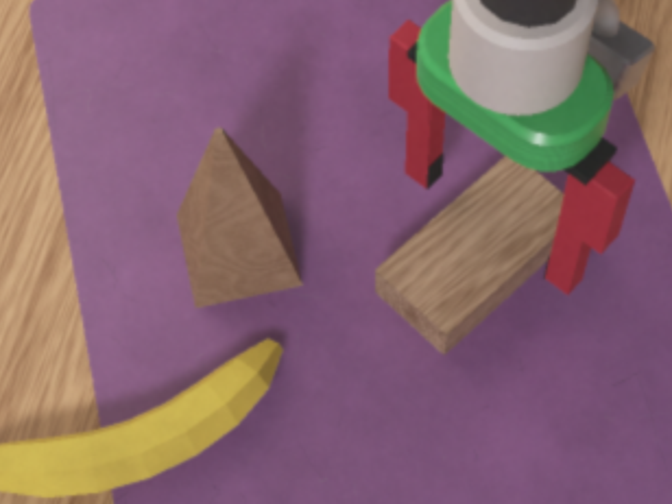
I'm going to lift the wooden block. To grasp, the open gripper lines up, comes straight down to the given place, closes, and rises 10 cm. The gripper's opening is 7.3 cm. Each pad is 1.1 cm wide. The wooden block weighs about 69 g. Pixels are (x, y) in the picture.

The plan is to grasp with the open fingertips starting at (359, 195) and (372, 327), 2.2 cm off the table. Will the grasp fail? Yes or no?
Yes
